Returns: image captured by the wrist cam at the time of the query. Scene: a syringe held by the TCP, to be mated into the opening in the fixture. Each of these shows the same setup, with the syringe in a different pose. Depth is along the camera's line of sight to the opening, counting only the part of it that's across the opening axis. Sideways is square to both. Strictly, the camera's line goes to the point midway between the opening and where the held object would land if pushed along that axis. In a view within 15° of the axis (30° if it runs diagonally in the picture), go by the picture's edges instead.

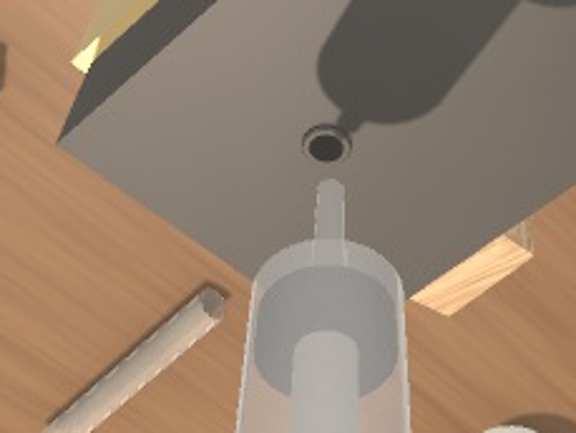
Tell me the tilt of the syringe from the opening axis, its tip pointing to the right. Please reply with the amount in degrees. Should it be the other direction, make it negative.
-2.0

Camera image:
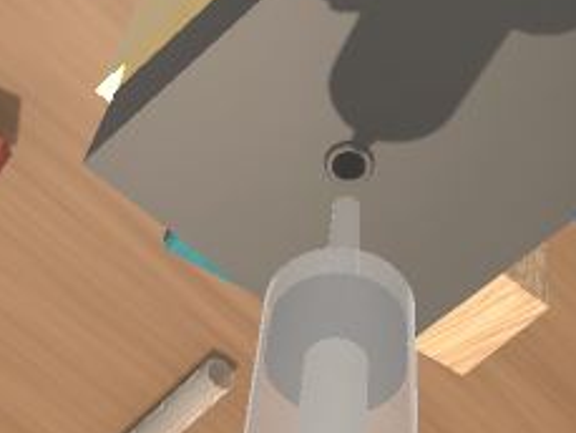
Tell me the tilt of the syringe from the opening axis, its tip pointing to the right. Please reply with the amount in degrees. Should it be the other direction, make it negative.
0.0

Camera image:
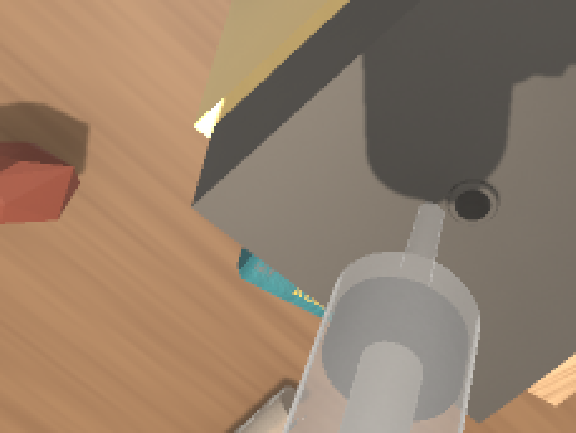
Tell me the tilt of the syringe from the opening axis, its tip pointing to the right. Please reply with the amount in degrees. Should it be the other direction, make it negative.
11.5

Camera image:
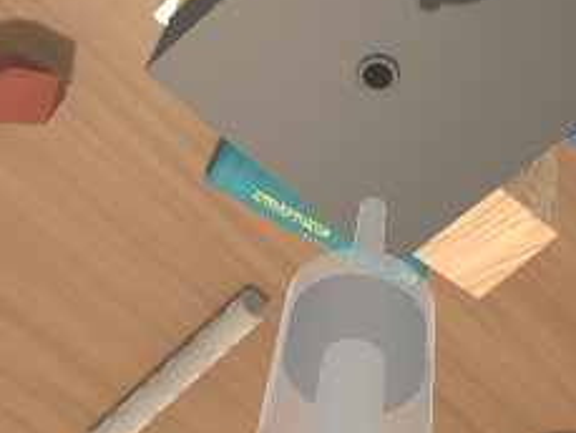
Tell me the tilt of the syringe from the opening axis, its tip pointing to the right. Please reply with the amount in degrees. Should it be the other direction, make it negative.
2.0

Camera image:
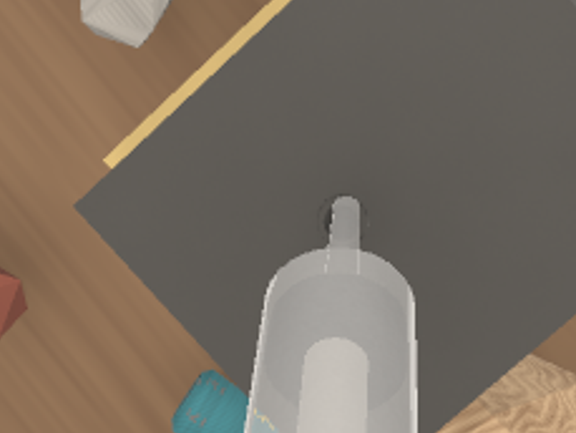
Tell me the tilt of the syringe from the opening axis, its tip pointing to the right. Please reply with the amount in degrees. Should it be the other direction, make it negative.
-11.6

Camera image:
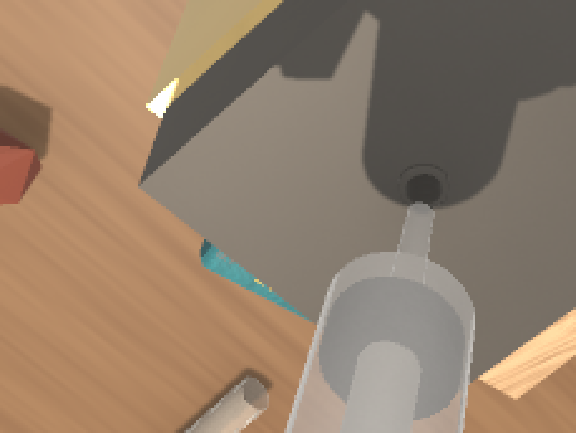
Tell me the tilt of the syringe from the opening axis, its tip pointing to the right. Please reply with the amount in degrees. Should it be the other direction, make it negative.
9.1

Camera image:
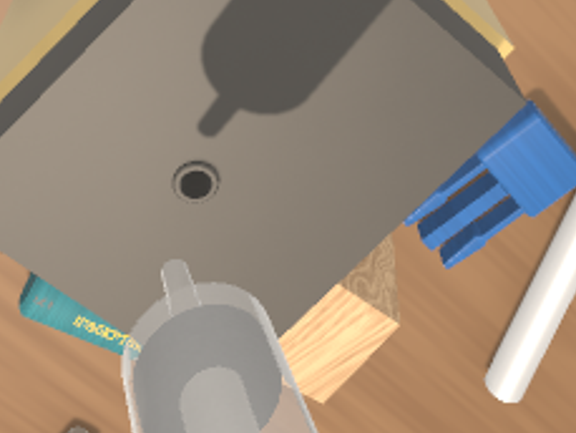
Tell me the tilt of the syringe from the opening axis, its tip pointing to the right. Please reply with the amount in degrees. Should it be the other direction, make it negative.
-11.3
